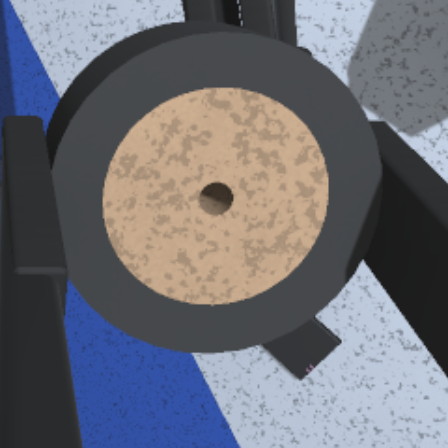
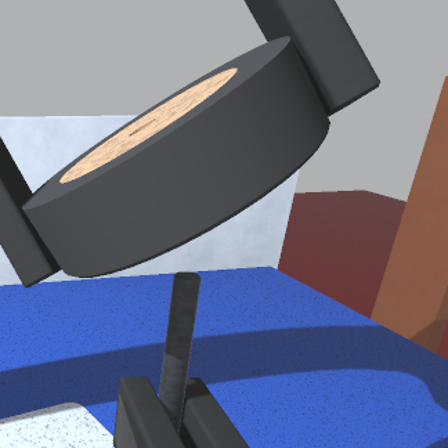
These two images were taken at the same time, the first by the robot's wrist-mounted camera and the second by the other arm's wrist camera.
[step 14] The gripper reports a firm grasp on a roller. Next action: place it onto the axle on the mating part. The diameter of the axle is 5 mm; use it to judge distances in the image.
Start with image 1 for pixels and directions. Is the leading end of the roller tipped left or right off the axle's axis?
left
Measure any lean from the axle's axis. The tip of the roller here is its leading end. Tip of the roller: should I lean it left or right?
Right.
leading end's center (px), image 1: (188, 168)
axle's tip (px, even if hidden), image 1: (200, 142)
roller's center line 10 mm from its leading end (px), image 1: (206, 188)
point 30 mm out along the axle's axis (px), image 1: (136, 196)
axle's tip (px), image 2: (187, 274)
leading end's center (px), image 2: (183, 199)
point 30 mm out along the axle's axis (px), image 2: (210, 105)
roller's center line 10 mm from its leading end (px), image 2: (155, 151)
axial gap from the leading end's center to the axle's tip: 14 mm
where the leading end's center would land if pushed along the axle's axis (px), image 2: (173, 273)
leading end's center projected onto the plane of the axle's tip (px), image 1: (213, 145)
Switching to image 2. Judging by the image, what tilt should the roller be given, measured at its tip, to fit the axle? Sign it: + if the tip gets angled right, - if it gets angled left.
-34°
